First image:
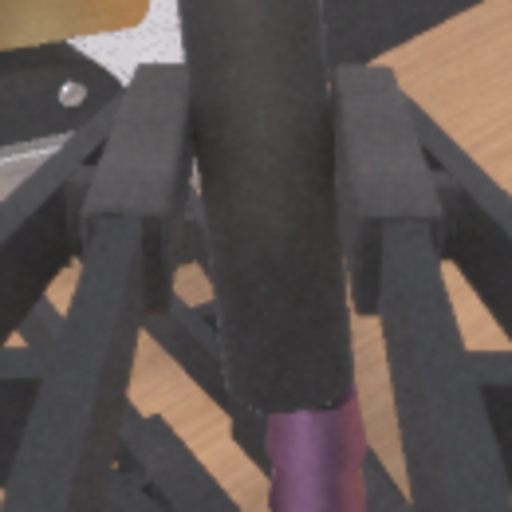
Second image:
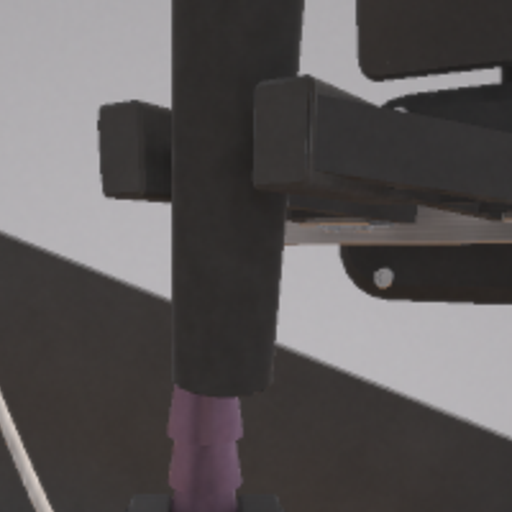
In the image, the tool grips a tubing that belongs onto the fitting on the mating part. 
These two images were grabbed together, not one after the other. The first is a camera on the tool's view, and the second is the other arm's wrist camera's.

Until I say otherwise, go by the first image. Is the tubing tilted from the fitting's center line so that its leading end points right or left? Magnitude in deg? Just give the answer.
Right, 5°

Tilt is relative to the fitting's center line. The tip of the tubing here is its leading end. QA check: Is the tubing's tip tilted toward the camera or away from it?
The tip is tilted 4° toward the camera.

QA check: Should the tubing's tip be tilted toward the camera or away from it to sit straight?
The tip should be tilted 4° away from the camera.

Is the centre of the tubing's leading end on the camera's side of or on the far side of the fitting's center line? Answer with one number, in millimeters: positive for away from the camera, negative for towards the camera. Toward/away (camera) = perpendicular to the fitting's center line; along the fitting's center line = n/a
0.1
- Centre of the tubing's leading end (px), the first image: [290, 379]
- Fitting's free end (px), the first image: [316, 387]
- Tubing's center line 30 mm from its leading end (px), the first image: [259, 100]
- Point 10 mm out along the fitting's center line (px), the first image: [315, 302]
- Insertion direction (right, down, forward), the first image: [0.02, 0.94, 0.34]
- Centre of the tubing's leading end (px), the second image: [221, 380]
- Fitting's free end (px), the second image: [205, 383]
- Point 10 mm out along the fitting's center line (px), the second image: [205, 307]
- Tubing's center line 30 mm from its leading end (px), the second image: [232, 115]
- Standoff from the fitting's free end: 0.9 mm
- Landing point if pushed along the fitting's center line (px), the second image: [221, 386]
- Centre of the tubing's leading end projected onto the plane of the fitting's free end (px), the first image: [290, 386]

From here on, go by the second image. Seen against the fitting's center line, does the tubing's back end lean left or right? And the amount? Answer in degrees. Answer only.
Right, 1°

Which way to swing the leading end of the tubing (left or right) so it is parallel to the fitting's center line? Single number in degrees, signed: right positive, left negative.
1

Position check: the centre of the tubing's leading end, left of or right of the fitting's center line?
Right

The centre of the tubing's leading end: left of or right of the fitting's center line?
Right
